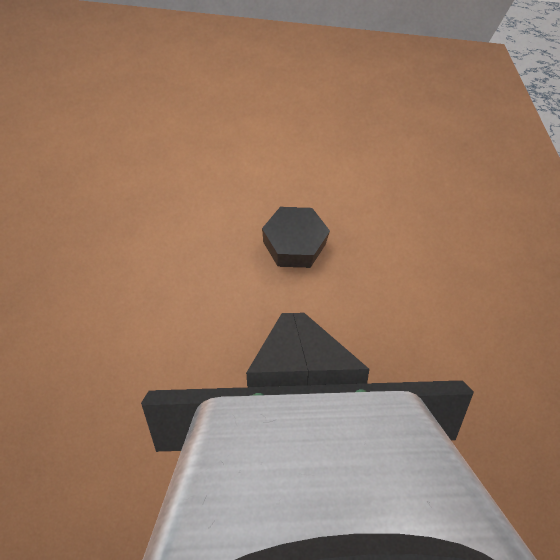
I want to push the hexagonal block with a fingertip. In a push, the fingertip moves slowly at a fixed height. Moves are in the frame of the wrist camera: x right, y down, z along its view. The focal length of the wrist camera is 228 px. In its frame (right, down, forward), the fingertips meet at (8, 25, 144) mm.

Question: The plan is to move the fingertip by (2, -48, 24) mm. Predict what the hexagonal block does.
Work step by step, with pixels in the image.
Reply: The push goes from (292, 319) to (294, 248).
In the image, it goes mostly up.
The center of mass is at (295, 236).
The push's line passes through the center of mass.
Pushing up, through the center of mass, slides it with almost no turn.
Answer: It slides along with almost no turn.

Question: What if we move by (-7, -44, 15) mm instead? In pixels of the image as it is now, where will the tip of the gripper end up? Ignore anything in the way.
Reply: (281, 252)

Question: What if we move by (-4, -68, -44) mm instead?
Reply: (289, 180)
